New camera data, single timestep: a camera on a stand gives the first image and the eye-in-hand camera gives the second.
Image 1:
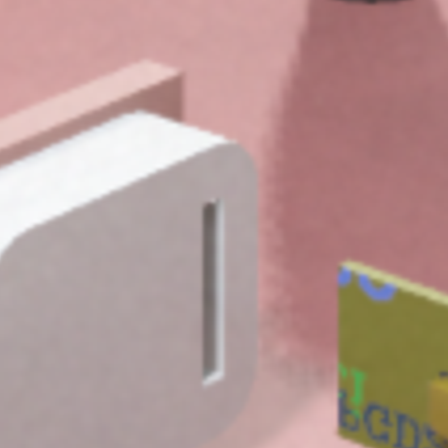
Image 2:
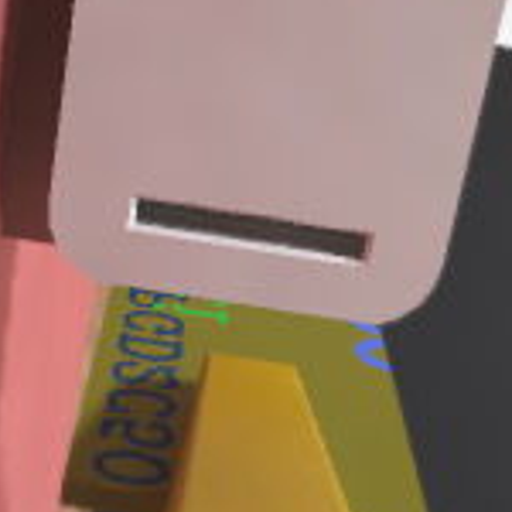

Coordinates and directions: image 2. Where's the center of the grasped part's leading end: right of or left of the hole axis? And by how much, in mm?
left, 0.7 mm

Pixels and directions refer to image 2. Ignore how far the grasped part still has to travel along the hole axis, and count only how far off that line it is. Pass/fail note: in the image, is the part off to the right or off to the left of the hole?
Off to the left

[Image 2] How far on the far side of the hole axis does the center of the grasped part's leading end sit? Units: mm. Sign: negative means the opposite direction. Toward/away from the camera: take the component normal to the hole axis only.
-0.8

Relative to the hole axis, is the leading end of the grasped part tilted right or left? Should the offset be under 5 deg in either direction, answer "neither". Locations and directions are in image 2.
neither
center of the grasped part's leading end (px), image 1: (342, 348)
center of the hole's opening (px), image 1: (213, 292)
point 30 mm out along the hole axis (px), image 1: (393, 359)
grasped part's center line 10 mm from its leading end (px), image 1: (403, 372)
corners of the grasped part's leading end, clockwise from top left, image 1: (337, 265), (348, 260), (346, 430), (335, 435)
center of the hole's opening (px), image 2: (251, 231)
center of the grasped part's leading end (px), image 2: (244, 314)
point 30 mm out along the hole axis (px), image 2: (251, 363)
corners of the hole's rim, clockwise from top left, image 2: (137, 199), (368, 236), (363, 262), (133, 225)
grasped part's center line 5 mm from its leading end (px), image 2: (244, 338)
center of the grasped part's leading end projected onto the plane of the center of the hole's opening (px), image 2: (245, 224)
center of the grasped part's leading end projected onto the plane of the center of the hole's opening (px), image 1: (209, 299)
